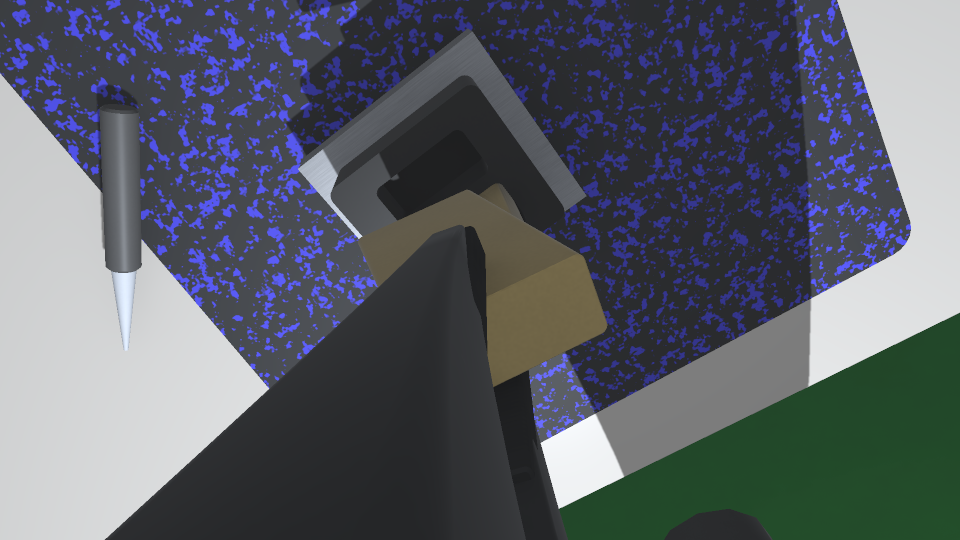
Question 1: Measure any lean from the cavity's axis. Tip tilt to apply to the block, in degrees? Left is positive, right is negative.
-10°
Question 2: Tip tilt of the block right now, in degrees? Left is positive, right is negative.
+10°
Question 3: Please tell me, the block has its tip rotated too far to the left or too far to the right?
Too far to the left.
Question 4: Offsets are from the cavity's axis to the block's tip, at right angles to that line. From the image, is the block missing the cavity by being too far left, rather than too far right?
Yes
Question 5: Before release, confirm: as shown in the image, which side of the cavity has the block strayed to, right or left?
Left
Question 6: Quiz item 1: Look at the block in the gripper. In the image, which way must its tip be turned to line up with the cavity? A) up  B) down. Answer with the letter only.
A
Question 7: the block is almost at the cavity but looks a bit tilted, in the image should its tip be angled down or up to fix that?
its tip should be angled up.
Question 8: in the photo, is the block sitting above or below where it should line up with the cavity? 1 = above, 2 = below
2
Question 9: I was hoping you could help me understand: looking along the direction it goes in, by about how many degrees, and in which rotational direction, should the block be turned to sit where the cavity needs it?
16° counterclockwise
